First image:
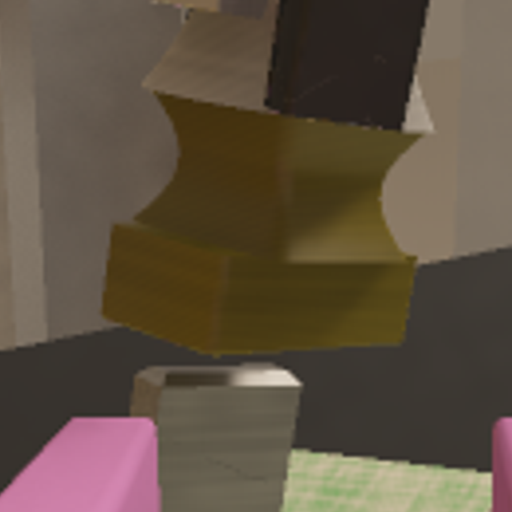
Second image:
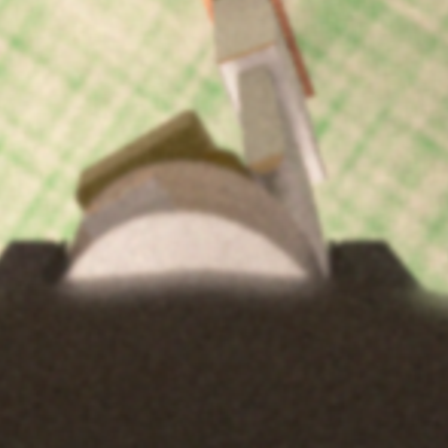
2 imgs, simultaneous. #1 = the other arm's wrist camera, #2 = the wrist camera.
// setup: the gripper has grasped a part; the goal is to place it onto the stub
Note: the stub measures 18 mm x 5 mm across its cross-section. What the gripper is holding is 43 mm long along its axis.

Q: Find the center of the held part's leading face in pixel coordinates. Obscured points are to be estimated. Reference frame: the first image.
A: (257, 330)

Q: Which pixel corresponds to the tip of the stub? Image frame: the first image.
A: (221, 368)

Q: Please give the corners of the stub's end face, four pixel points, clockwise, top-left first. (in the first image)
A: (153, 365), (273, 365), (287, 371), (167, 372)

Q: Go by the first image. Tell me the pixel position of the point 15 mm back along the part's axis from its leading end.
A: (280, 178)

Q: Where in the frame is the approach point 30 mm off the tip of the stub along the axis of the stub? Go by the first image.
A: (263, 81)

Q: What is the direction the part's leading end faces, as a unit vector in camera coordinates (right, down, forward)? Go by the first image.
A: [-0.16, 0.96, 0.23]

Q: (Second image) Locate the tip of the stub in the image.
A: (291, 230)

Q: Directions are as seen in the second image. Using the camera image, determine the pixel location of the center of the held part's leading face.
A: (198, 243)

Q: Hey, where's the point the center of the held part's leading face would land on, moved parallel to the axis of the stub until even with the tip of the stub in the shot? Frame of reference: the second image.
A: (198, 228)

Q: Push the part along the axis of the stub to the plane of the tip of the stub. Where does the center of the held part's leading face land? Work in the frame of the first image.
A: (247, 395)

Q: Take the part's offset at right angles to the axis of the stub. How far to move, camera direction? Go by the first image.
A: 10.6 mm away from the camera.

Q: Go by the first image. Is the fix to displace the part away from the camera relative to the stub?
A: Yes

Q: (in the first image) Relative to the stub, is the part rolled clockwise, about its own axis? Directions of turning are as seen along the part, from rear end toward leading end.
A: No

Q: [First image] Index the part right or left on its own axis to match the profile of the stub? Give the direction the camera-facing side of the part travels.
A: Left

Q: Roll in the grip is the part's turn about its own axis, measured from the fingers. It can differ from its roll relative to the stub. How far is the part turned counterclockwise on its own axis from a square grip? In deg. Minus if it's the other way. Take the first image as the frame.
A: 31

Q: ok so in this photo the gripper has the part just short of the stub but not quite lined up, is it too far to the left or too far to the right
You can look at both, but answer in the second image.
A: too far to the left

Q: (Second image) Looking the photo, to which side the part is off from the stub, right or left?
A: Left
